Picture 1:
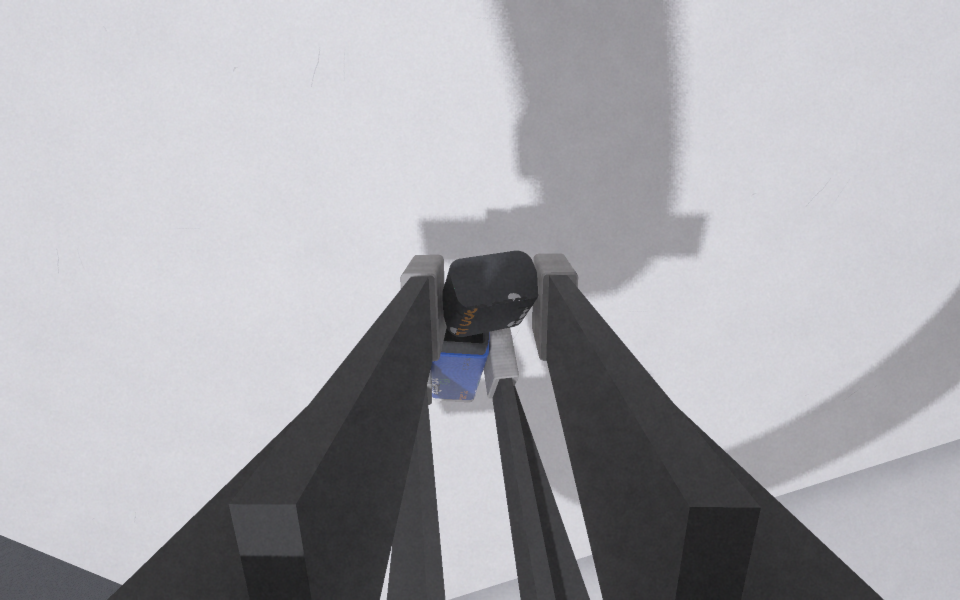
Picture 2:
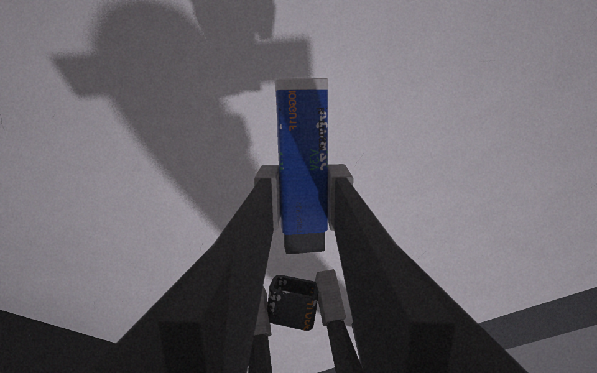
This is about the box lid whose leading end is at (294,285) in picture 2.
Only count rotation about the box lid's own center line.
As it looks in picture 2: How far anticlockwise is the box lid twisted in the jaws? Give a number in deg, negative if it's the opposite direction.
-17

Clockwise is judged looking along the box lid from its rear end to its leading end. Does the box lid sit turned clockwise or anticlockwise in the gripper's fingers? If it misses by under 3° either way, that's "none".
anticlockwise

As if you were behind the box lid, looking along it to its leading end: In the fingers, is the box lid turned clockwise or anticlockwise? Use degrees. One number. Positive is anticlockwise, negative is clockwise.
17

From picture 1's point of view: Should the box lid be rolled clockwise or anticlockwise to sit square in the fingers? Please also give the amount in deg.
17° clockwise
